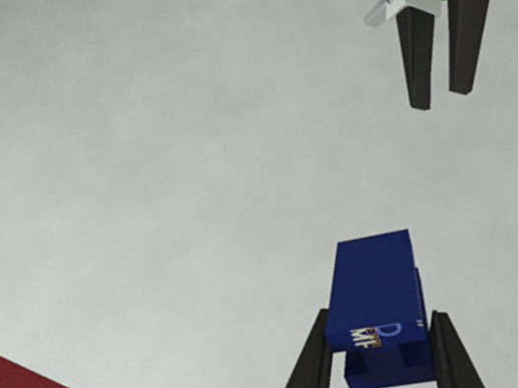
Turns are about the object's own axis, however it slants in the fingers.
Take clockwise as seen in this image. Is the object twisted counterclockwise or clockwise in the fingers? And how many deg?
15.4 deg counterclockwise
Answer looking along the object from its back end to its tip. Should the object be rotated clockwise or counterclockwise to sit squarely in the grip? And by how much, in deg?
15.4 deg clockwise
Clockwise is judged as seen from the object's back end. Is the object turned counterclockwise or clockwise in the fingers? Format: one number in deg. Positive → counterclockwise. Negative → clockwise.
15.4
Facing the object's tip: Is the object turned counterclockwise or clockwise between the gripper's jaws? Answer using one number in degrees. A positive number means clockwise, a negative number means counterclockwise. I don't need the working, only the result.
15.4
